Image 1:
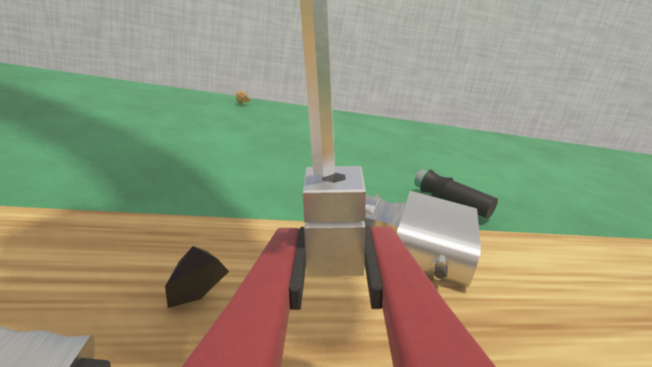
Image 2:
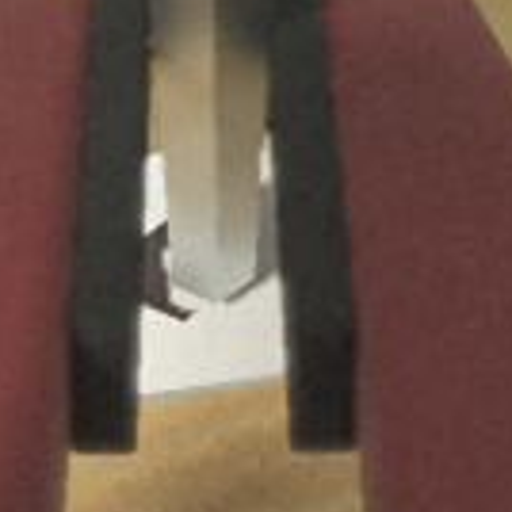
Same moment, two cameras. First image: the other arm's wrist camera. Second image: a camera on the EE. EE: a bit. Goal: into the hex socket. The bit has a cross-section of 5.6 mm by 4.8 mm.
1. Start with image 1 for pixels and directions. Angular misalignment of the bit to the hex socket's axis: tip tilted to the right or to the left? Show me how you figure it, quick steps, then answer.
Tip at x=324, y=171
30 mm back along its center line: x=316, y=39
If it were straight, that would be at x=320, y=33
The difference has a component of 4.1 px to the left
At about 5.1 px/mm, that's 4.1 / 5.1 = 0.8 mm
Its rear end leans asin(0.8 / 30) = 2° that way, so its tip points to the right
Answer: right
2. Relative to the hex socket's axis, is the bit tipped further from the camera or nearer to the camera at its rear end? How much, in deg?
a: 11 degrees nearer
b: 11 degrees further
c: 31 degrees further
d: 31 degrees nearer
a
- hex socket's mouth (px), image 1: x=333, y=177
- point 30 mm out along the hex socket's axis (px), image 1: x=331, y=42
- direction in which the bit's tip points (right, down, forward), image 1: [0.05, 0.82, 0.58]
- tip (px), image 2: x=211, y=259
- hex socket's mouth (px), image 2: x=176, y=269
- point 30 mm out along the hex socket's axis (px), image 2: x=169, y=267
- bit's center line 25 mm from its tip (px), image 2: x=210, y=157
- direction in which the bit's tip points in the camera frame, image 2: [0.02, 0.40, 0.92]
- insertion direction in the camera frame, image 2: [0.01, 0.22, 0.98]
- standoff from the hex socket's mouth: 1.7 mm
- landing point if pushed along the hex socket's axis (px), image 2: x=211, y=259
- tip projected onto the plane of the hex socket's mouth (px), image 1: x=324, y=177
